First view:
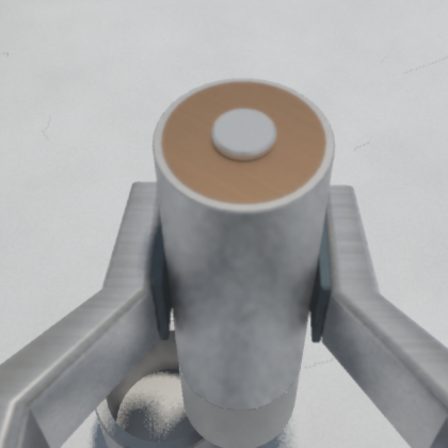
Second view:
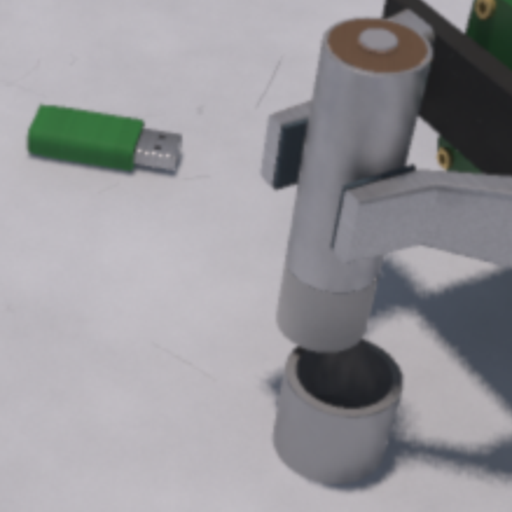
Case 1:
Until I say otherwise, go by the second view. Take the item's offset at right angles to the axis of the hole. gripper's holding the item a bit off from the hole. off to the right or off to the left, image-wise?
to the left

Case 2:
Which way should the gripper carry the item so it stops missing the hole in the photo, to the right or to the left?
It should carry it to the right.

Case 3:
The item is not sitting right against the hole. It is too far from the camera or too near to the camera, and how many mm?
Too far from the camera, by 12.6 mm.

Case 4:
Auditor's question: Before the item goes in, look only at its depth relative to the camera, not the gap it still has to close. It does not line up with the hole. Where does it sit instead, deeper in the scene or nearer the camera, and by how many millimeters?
Deeper in the scene, 12.6 mm
